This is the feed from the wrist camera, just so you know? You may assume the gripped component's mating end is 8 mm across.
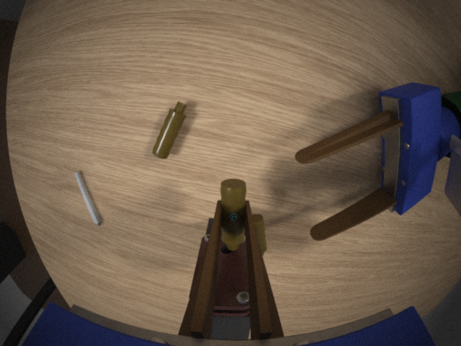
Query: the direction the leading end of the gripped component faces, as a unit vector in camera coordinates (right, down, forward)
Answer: [0.02, 0.93, 0.36]

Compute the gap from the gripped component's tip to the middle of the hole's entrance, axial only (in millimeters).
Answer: 3 mm

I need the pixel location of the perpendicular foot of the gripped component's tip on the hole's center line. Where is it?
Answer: [226, 246]

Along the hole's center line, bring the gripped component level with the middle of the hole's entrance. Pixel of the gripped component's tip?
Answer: [232, 249]

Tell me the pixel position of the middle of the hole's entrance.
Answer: [226, 249]

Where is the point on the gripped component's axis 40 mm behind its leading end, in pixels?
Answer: [233, 192]

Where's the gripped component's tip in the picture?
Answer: [232, 246]

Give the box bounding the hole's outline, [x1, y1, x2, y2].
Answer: [220, 245, 232, 253]

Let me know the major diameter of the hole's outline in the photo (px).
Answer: 12 px

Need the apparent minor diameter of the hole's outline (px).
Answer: 8 px

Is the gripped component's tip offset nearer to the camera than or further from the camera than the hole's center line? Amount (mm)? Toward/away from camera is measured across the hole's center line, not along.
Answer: 0 mm

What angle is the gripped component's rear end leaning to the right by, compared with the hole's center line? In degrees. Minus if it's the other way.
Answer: 0

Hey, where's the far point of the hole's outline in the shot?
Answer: [226, 245]

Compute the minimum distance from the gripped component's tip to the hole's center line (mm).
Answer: 4 mm
